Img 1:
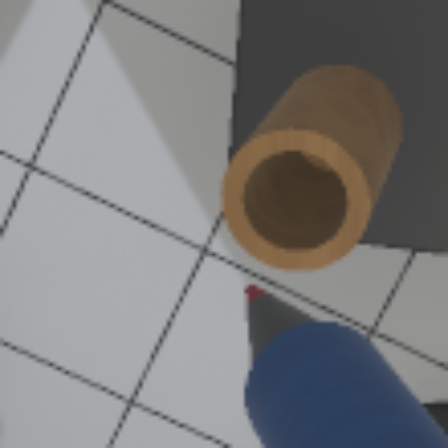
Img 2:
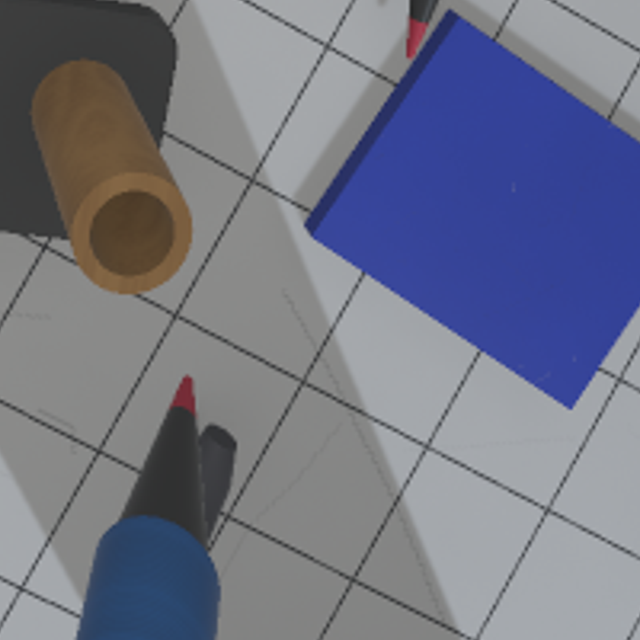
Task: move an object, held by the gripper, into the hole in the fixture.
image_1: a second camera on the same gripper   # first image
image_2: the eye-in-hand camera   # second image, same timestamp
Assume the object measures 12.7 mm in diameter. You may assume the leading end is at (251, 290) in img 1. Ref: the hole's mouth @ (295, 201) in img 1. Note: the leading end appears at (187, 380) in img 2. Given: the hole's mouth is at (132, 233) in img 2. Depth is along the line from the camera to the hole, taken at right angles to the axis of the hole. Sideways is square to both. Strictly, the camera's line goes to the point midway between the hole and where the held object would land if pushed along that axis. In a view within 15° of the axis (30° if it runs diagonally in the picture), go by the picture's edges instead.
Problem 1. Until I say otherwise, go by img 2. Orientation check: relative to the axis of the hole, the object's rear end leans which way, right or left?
Left
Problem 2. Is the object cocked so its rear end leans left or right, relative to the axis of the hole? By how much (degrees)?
20° left
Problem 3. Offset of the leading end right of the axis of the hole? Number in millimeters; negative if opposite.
-0.6
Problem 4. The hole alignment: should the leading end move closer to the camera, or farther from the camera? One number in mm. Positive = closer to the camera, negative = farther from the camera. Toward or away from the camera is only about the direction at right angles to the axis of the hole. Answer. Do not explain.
-0.5
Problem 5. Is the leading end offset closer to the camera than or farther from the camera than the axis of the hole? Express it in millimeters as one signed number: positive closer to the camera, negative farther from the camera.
0.5
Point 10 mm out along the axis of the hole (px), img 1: (281, 224)
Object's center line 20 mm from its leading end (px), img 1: (291, 352)
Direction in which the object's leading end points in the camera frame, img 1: [-0.38, -0.26, 0.89]
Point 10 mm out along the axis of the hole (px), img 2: (148, 272)
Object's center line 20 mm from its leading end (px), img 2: (168, 502)
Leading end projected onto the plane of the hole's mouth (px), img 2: (127, 232)
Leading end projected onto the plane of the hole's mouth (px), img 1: (301, 202)
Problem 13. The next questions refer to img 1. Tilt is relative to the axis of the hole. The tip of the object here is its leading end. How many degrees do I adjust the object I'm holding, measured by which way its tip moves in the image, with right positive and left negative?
18°
